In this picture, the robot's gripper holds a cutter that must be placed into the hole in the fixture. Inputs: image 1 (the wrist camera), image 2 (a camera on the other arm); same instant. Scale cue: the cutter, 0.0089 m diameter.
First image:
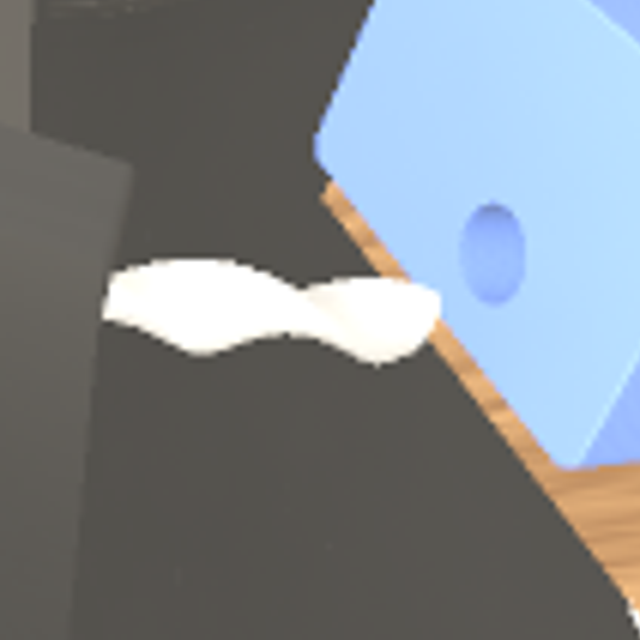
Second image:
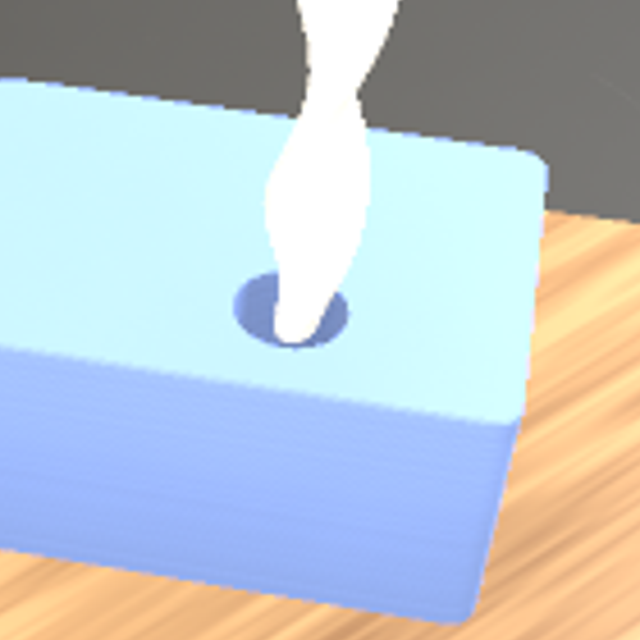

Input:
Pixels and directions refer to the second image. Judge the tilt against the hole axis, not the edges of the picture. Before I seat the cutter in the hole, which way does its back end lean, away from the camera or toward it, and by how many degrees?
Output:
Away from the camera, by 6 degrees.
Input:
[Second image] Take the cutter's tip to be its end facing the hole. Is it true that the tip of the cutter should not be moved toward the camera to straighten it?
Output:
Yes
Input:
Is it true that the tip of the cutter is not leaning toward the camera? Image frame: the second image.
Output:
No
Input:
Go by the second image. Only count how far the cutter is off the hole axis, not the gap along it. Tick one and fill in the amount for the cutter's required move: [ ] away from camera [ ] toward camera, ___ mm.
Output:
Away from camera, 8.5 mm
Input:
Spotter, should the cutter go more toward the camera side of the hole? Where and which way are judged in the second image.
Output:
No
